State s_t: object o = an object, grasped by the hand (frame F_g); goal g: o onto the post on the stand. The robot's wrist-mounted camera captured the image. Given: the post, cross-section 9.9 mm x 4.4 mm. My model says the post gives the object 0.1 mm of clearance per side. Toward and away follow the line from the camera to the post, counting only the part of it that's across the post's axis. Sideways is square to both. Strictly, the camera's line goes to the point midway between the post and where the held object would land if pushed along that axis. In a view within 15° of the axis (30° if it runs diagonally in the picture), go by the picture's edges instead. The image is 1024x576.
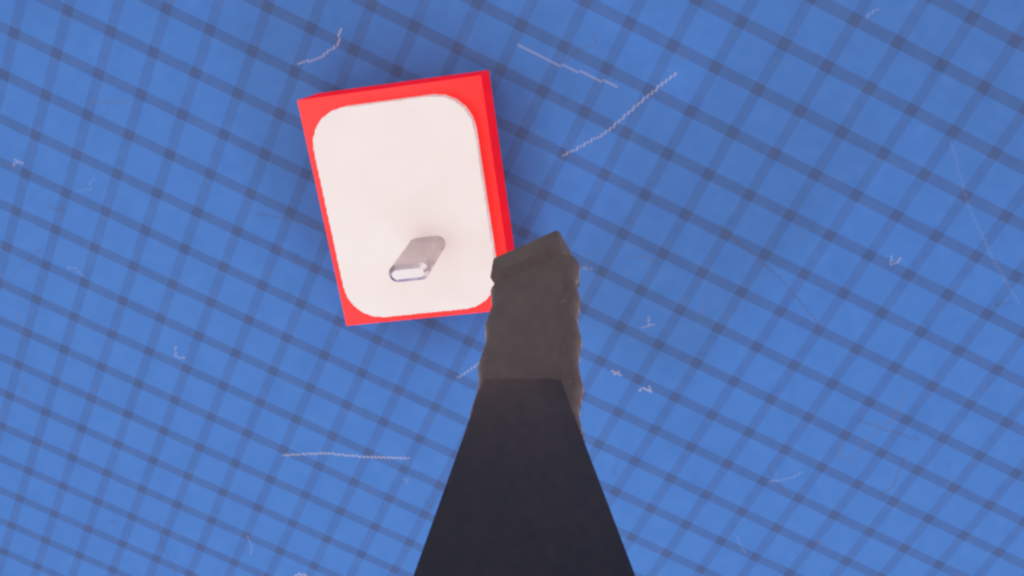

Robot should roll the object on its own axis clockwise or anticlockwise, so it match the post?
clockwise
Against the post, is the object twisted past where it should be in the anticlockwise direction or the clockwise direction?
anticlockwise
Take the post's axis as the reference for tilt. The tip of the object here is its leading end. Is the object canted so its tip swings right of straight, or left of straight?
Left
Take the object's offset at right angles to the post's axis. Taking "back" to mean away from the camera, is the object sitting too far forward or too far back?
too far forward
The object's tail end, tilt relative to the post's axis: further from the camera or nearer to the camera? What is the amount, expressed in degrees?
Further, 9°
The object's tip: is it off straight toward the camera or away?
Toward, by 9°.
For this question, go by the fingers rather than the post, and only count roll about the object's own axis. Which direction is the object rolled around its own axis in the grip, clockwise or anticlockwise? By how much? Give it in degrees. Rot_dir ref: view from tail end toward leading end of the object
Anticlockwise, 27°
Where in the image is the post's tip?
[407, 273]
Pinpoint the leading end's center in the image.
[536, 264]
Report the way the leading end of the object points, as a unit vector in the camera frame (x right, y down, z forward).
[0.06, -0.49, 0.87]
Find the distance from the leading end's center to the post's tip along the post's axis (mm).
2.2 mm
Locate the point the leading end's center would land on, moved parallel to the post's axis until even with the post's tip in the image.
[536, 261]
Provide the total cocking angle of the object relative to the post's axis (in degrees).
10°
